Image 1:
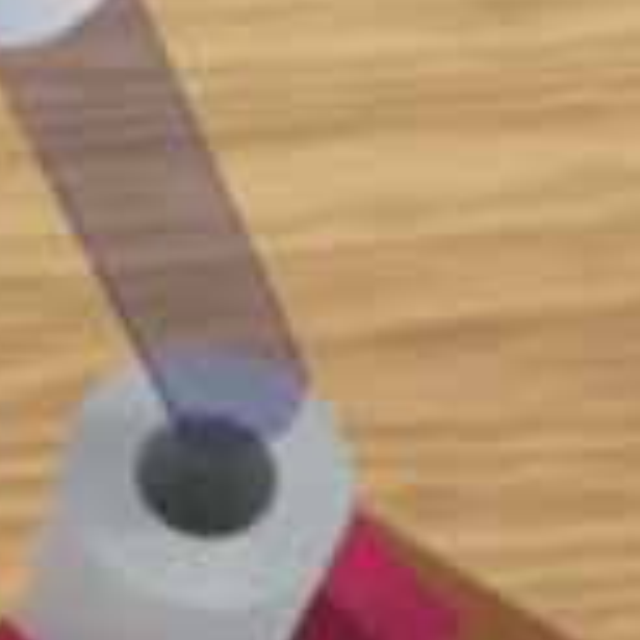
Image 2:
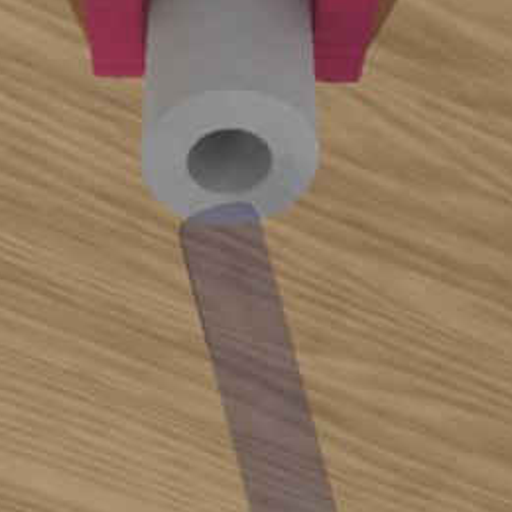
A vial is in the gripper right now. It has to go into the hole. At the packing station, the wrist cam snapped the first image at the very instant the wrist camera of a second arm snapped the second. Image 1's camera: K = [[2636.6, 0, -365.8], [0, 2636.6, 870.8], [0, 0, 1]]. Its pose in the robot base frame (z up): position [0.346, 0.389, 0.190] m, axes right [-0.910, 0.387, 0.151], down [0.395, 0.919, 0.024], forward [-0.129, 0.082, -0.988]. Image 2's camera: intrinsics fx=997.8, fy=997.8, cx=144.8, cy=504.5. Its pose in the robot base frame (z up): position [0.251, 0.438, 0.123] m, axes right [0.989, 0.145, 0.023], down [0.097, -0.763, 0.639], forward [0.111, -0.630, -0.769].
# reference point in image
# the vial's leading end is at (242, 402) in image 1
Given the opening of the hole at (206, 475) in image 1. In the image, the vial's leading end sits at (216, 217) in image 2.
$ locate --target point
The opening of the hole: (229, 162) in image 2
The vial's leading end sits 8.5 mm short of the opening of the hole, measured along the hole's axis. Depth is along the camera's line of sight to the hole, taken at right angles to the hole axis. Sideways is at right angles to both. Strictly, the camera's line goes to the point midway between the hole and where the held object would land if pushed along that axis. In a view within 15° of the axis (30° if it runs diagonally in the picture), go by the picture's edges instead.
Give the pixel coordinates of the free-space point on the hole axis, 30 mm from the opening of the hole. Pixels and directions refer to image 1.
(296, 247)
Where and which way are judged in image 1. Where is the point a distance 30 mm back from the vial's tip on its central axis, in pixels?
(102, 112)
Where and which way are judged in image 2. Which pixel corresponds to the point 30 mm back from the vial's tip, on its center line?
(280, 461)
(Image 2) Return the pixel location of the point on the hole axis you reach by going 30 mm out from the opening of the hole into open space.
(230, 364)
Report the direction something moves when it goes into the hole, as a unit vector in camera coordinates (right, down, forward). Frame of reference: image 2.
[0.04, -0.89, 0.46]
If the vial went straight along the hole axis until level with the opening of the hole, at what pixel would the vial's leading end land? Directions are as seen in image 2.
(216, 165)
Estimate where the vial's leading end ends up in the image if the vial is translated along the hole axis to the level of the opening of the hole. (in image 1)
(219, 460)
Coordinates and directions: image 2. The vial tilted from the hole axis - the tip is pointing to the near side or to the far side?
Near side
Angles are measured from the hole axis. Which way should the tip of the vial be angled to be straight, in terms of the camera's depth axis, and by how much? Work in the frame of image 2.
Away from the camera, 26°
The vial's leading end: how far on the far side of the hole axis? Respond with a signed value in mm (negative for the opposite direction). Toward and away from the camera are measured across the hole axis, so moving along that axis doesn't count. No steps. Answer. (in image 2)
0.3
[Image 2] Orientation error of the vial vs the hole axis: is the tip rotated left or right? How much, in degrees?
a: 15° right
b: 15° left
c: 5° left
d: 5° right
b
